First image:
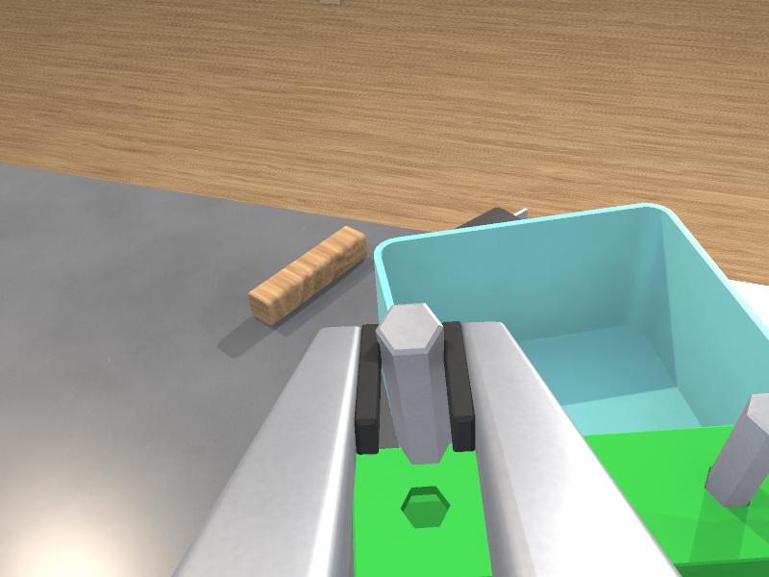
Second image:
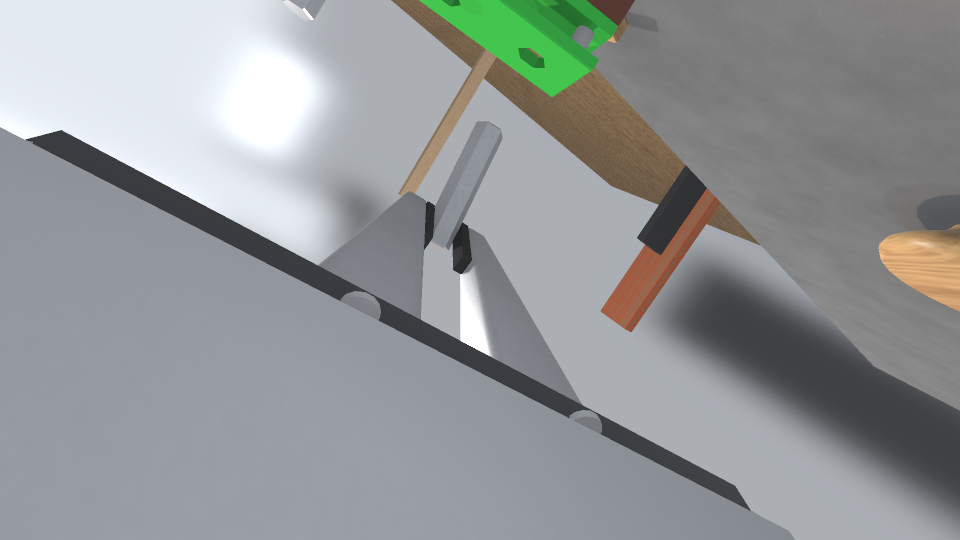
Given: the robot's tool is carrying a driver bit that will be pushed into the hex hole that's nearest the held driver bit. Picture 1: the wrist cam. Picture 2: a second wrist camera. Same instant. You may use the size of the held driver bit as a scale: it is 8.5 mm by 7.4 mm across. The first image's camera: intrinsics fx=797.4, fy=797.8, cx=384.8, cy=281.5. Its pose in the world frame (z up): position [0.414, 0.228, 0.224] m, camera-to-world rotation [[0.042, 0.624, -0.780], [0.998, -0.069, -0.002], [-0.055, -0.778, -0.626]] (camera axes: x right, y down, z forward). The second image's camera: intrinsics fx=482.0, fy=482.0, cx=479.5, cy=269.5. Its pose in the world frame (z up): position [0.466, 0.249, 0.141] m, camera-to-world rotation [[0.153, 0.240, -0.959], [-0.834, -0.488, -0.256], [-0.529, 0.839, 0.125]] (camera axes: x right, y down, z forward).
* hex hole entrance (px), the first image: (425,506)
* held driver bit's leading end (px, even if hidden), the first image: (424,443)
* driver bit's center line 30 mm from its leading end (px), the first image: (412,349)
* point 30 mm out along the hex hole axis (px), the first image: (423,421)
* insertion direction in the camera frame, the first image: [0.05, 0.65, 0.76]
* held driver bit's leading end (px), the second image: (490,128)
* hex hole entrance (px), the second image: (531,58)
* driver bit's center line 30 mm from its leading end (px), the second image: (443,225)
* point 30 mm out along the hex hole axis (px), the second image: (477,151)
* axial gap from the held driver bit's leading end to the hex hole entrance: 23 mm
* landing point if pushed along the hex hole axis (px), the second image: (531,58)
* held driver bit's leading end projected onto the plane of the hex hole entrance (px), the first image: (425,505)

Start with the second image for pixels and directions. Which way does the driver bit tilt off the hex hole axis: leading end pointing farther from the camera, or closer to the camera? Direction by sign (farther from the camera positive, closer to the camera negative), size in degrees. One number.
+5

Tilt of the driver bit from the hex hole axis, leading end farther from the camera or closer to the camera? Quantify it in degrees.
farther, 5°

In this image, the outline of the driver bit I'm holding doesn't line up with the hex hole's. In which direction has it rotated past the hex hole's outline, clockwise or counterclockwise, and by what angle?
Clockwise, 3°.

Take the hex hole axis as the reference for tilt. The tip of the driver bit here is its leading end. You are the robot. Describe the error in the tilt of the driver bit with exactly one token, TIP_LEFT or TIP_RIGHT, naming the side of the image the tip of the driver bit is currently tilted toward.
TIP_LEFT

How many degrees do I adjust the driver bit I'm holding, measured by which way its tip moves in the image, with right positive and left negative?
4°
